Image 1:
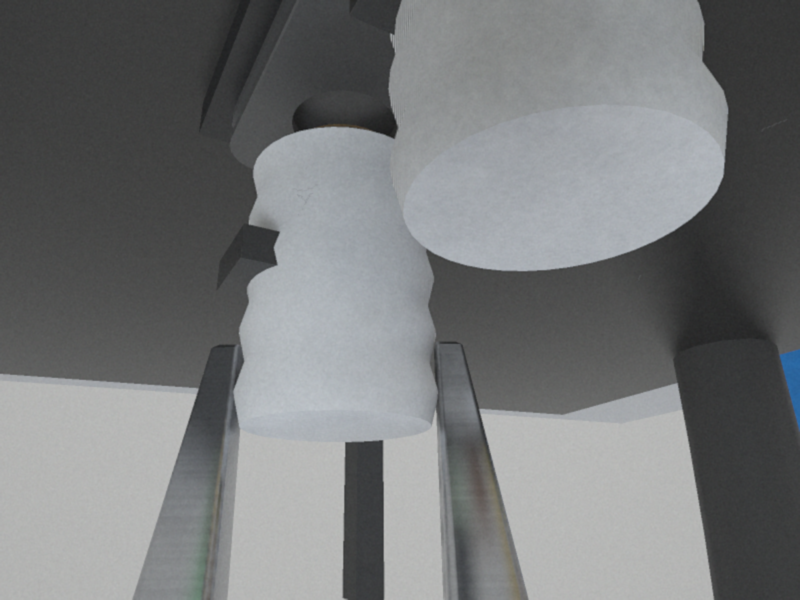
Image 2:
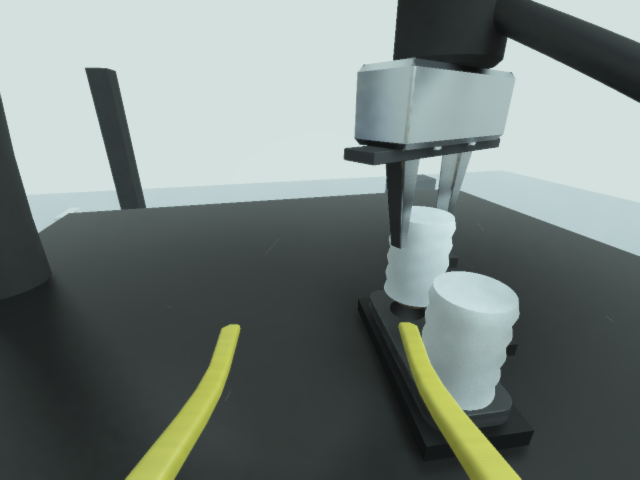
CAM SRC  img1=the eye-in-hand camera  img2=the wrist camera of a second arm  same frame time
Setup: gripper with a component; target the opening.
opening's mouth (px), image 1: (344, 127)
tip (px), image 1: (343, 156)
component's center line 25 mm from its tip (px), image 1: (341, 253)
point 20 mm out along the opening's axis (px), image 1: (343, 198)
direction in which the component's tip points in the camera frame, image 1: [-0.02, -0.93, 0.37]
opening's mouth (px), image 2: (407, 309)
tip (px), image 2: (411, 298)
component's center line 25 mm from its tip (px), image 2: (416, 267)
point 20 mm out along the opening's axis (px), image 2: (410, 285)
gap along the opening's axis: 10.2 mm
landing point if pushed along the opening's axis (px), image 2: (410, 310)
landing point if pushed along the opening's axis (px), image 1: (344, 121)
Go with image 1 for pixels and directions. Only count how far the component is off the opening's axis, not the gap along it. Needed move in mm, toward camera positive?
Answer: -2.2 mm
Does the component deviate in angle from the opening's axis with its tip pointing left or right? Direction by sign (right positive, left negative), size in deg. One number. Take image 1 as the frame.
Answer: 0
